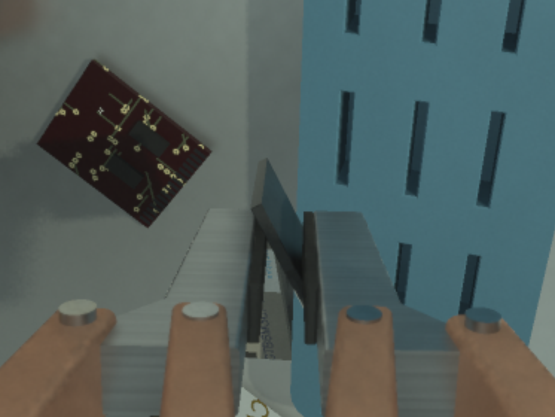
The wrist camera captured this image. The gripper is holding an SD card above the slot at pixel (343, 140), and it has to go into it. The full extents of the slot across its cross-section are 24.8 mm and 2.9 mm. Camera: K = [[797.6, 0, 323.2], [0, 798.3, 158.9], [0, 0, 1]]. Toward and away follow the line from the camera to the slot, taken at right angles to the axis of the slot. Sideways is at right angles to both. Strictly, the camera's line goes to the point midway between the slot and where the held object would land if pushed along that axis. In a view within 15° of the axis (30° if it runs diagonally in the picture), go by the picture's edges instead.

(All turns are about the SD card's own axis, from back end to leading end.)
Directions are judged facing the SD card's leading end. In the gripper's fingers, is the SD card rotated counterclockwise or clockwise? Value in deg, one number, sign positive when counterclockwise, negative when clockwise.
-28
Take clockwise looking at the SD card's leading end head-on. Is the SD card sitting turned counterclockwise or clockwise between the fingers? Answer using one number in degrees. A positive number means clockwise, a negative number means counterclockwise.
28
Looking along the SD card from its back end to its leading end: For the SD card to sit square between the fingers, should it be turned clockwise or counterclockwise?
Clockwise
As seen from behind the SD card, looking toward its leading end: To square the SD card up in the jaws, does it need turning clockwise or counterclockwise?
Clockwise
